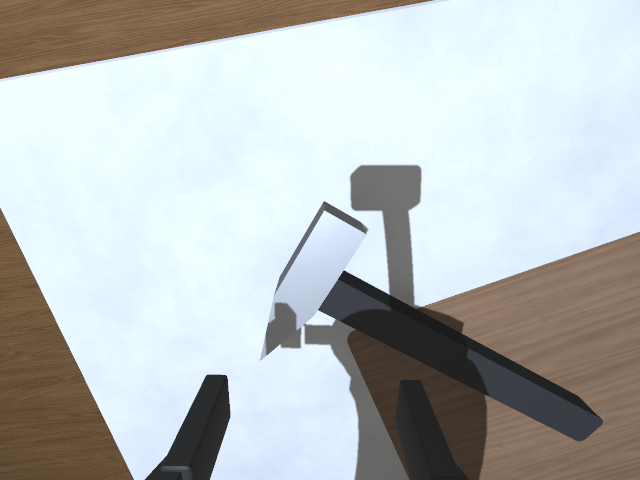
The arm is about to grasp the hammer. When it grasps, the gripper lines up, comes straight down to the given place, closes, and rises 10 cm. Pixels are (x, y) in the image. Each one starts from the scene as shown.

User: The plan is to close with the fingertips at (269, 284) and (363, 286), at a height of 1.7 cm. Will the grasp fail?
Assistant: Yes

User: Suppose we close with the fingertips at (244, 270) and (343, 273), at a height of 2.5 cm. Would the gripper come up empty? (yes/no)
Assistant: yes
